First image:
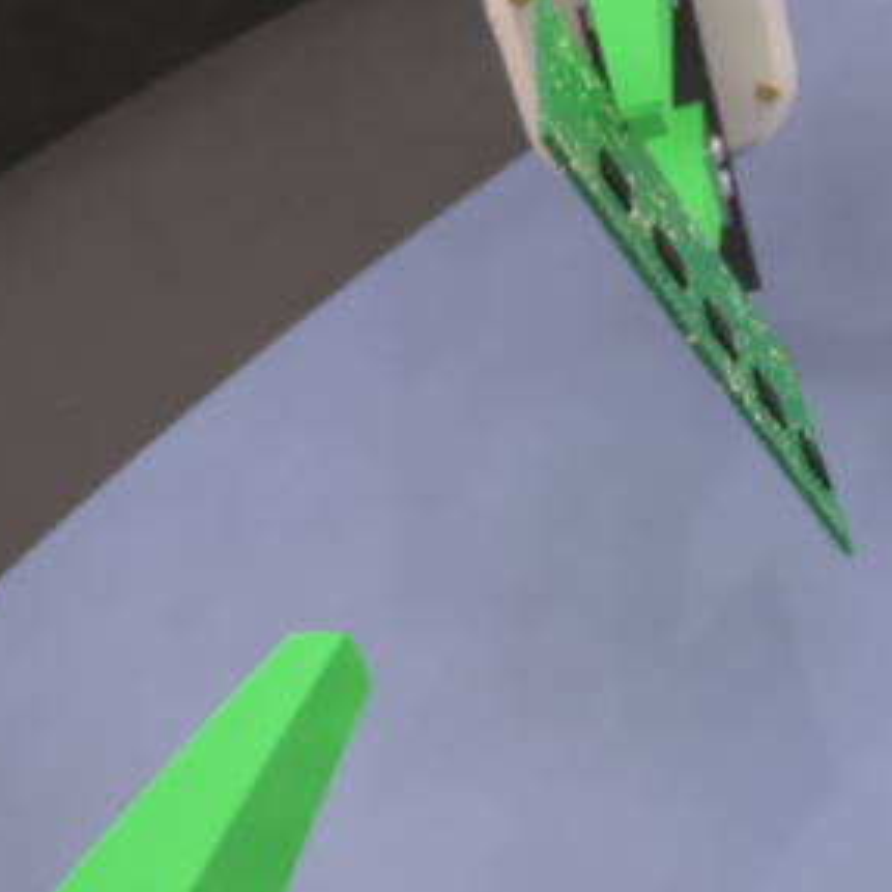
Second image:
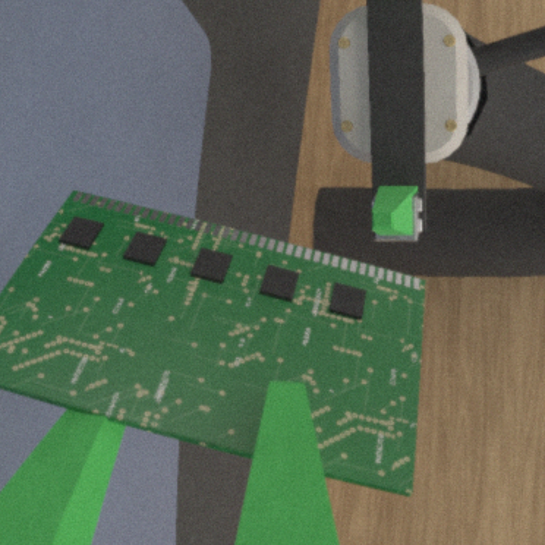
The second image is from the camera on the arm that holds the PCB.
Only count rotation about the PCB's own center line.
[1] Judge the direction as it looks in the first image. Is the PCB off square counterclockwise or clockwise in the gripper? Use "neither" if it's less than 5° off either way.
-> counterclockwise

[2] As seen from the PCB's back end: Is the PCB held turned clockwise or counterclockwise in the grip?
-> clockwise

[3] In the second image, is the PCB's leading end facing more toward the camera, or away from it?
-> away
